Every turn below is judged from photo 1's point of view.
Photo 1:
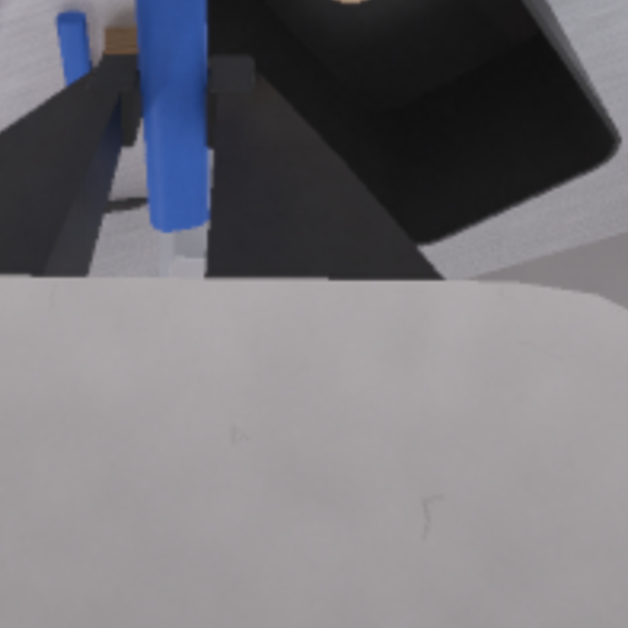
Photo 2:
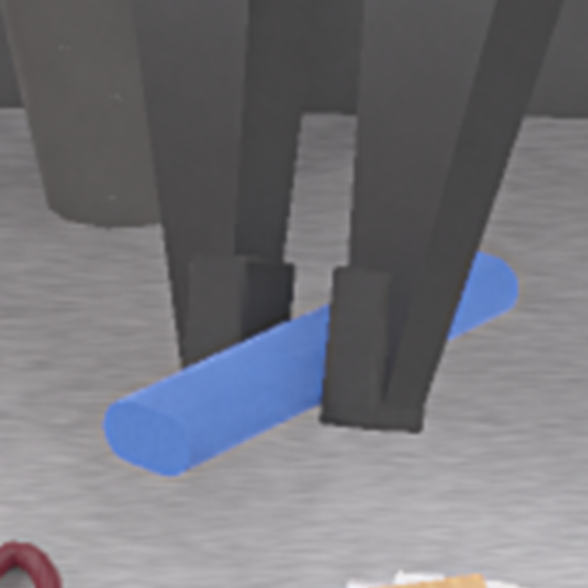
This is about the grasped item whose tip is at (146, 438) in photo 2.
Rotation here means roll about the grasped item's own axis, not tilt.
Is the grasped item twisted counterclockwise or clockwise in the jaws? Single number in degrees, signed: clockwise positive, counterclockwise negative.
-13
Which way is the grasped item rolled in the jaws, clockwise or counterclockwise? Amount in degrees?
13° counterclockwise
